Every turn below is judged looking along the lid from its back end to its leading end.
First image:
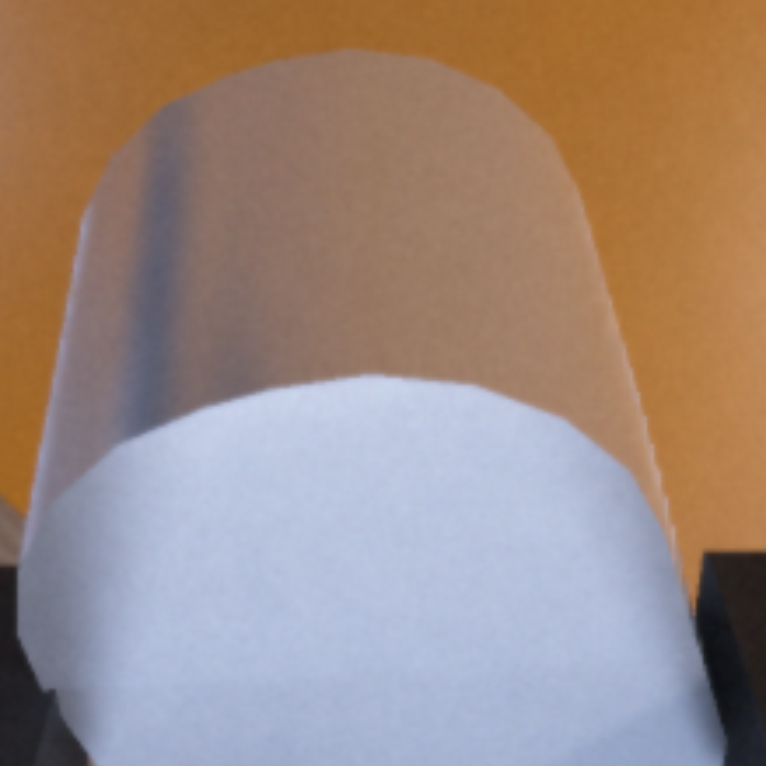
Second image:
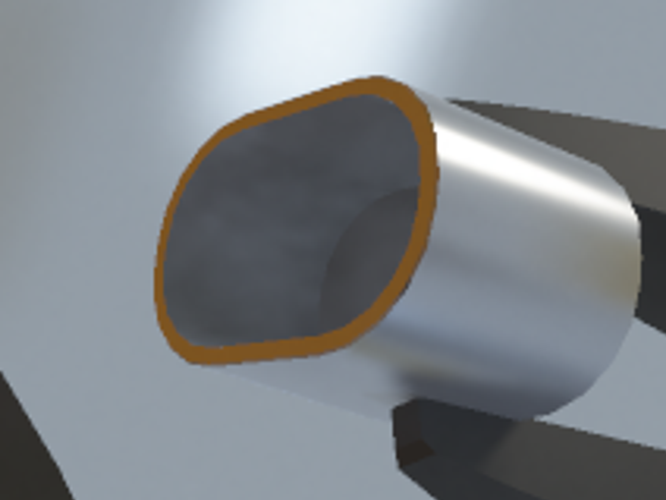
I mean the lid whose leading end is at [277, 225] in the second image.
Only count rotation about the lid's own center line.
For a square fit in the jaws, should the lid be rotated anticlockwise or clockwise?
clockwise
